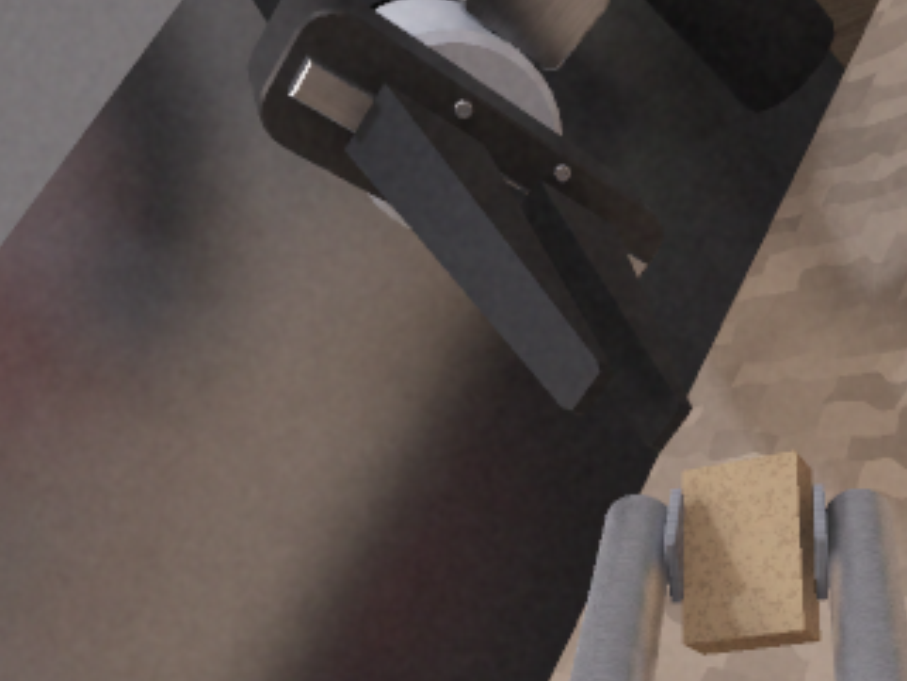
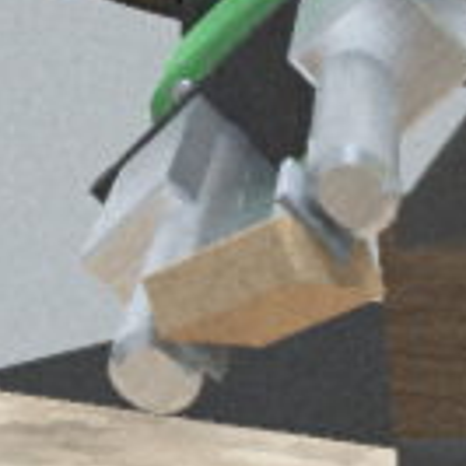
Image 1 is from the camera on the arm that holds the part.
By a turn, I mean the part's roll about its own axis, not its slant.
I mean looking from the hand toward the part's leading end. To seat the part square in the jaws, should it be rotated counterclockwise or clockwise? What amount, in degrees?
Clockwise, 18°

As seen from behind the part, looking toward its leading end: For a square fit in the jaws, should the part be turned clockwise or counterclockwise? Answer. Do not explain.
Clockwise
